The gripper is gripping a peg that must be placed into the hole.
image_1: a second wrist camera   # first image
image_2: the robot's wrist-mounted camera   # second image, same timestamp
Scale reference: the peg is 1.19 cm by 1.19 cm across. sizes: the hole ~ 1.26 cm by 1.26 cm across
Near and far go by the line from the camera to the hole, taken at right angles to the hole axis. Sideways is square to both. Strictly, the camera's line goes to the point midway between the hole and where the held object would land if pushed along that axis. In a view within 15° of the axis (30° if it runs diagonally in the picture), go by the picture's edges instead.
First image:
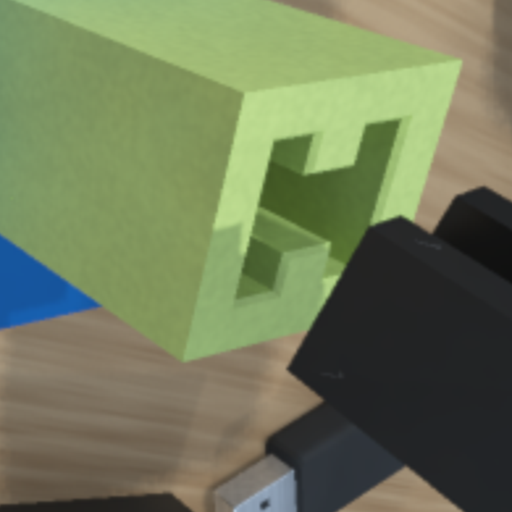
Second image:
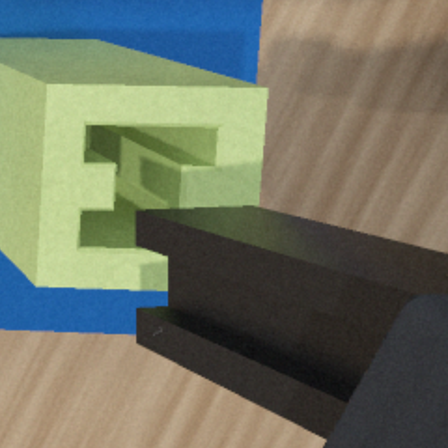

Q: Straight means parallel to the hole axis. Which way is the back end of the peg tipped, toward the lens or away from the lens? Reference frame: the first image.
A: Away from the lens

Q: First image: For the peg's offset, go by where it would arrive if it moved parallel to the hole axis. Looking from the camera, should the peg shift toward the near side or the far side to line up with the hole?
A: Far side

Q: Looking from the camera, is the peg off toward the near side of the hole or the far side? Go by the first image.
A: Near side

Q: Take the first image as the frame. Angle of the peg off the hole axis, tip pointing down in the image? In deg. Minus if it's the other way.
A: -8

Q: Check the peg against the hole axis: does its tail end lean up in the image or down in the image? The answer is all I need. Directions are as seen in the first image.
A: Down
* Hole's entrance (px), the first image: (321, 212)
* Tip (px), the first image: (383, 278)
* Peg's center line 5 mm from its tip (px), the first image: (458, 329)
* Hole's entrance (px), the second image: (149, 189)
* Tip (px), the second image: (195, 273)
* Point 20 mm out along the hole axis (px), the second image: (288, 268)
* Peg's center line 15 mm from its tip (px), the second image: (358, 333)
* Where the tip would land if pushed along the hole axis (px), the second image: (144, 238)
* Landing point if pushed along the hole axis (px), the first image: (270, 220)
